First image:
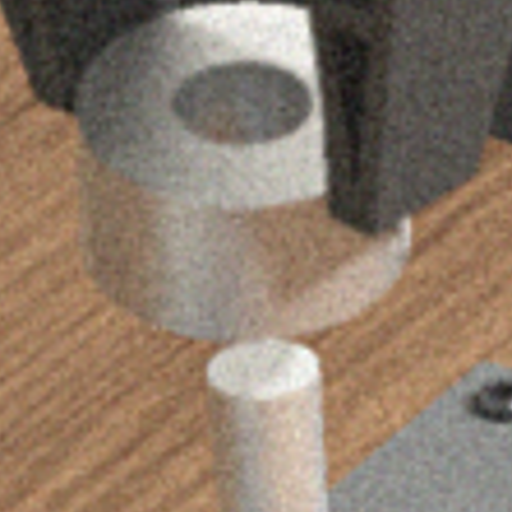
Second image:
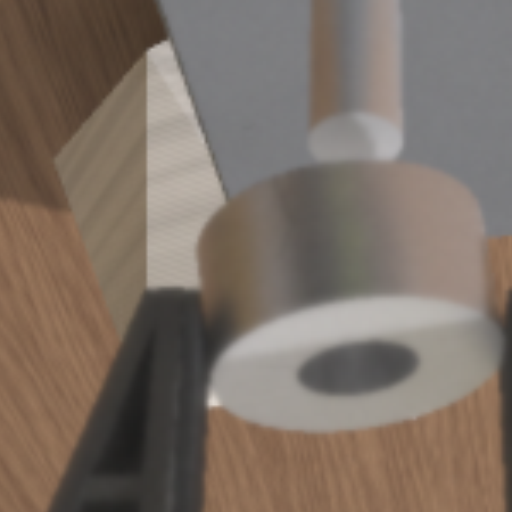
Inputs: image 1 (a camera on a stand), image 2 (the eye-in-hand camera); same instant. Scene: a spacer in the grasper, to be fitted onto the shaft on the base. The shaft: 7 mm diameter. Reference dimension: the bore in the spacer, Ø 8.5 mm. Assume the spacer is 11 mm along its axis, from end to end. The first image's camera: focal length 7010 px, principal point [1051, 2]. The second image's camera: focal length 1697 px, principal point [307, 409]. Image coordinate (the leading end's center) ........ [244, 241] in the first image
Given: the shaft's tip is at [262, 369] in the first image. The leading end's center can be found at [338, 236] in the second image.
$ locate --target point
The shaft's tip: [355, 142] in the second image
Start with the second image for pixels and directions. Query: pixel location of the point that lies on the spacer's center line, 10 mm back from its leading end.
[357, 361]

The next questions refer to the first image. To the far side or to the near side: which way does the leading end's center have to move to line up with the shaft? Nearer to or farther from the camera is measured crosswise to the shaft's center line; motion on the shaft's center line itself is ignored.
Near side

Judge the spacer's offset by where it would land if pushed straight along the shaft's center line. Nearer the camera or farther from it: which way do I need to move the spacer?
Nearer the camera.

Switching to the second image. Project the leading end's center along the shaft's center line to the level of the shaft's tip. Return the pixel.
[339, 140]

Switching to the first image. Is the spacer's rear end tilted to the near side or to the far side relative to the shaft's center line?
Near side

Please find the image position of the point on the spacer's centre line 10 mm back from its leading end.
[243, 111]

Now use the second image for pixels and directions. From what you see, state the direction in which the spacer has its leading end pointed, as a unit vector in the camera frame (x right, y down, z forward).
[-0.12, -0.90, 0.41]

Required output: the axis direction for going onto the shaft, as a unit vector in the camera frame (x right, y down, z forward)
[0.01, -0.88, 0.48]

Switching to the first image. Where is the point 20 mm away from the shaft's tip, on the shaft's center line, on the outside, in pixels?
[245, 85]

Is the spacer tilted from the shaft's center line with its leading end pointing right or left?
Left

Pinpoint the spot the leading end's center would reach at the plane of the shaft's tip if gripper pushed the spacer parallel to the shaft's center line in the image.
[252, 360]

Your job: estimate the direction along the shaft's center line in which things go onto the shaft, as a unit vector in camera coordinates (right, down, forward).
[0.00, 0.88, 0.47]

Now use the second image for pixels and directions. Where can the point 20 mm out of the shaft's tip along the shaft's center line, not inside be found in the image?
[355, 377]
